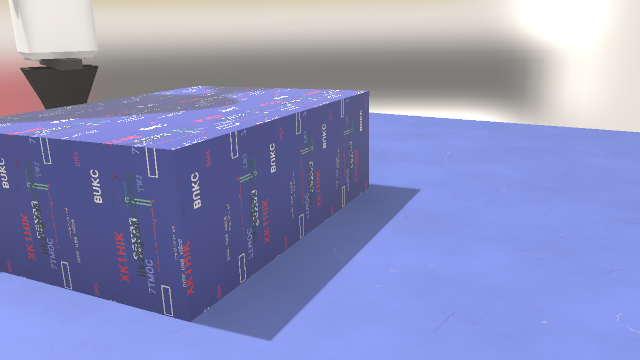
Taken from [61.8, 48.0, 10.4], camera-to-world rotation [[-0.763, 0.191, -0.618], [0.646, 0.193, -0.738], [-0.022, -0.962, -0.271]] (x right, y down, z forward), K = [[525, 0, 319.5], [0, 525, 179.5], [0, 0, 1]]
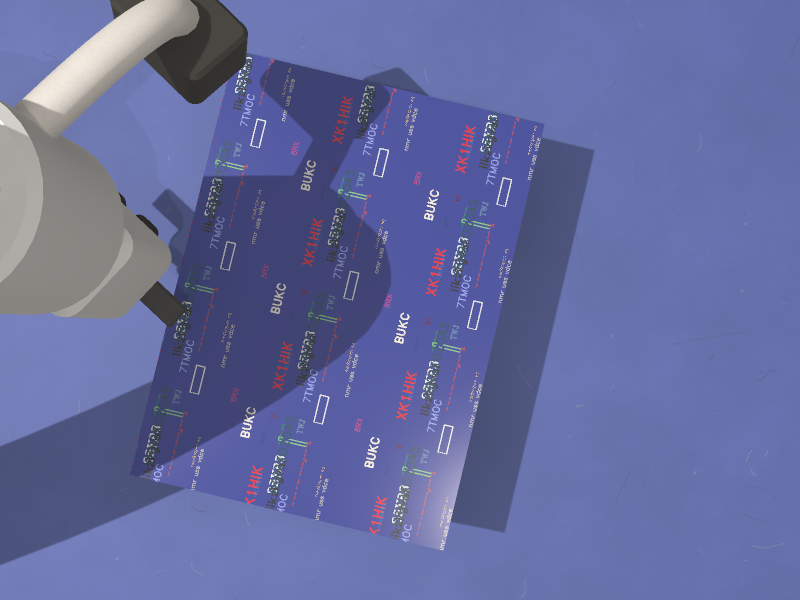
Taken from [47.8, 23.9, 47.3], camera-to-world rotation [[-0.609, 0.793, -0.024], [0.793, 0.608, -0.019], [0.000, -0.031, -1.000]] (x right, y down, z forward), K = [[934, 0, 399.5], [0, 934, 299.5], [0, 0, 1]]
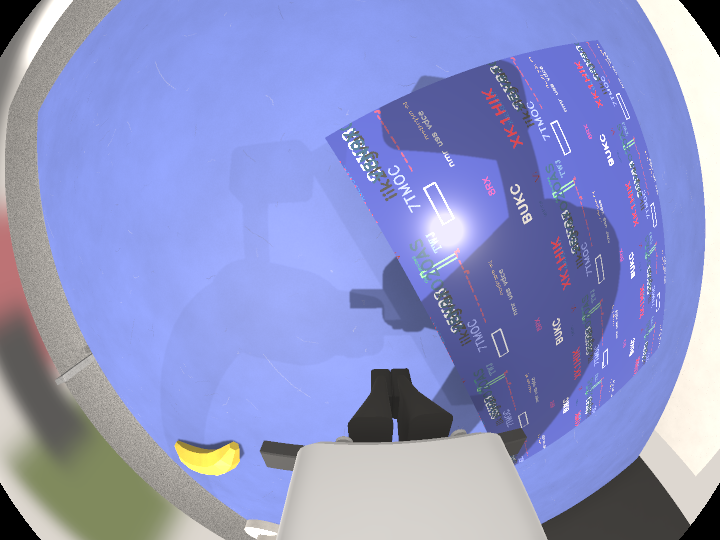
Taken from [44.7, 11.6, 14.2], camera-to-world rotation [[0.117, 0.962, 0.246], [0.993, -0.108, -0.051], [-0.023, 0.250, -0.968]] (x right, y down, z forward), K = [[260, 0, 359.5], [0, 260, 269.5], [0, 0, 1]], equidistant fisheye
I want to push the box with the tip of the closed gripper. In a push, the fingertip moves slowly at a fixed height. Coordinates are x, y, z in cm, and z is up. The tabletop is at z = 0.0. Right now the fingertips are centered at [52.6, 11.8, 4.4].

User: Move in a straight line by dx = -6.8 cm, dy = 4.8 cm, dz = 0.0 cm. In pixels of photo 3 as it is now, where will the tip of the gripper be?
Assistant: [492, 222]

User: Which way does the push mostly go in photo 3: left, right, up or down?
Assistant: up

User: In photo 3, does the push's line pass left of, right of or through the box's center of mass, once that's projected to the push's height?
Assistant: Left of it

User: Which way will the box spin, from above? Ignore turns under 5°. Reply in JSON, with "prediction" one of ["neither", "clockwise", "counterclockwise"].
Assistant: {"prediction": "clockwise"}
